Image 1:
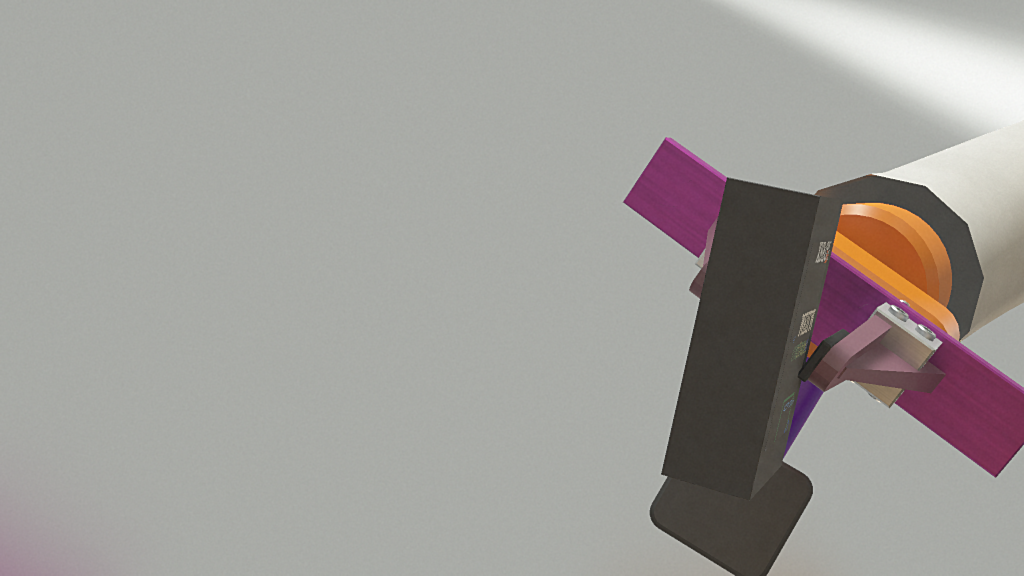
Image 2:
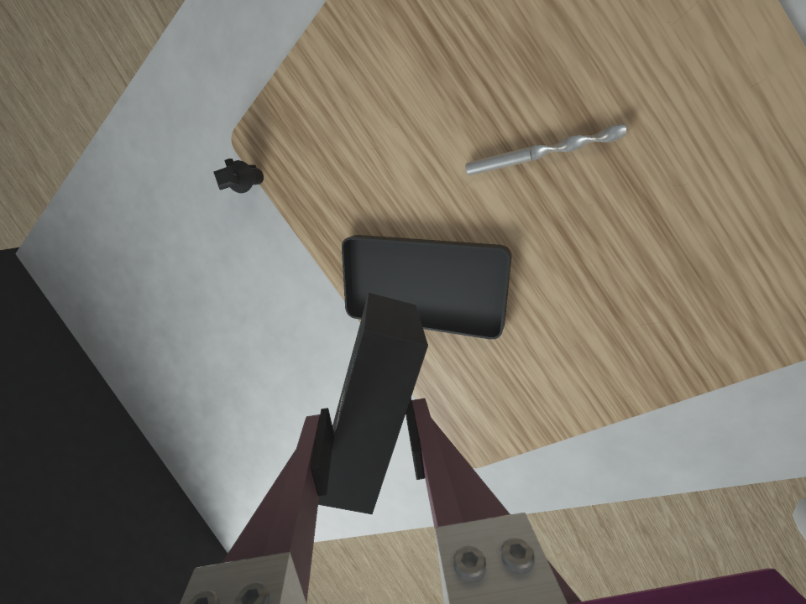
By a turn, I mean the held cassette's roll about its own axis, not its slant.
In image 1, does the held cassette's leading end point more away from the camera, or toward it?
Toward
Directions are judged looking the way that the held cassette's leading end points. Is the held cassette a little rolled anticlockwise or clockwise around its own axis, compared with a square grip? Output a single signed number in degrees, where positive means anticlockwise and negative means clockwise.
-23
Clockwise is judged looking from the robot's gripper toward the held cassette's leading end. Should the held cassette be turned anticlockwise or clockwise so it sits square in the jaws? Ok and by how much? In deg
Anticlockwise, 23°
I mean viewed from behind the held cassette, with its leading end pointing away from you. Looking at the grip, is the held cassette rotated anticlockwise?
No
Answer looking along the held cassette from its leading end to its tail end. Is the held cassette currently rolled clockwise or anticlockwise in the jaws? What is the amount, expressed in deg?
Anticlockwise, 23°
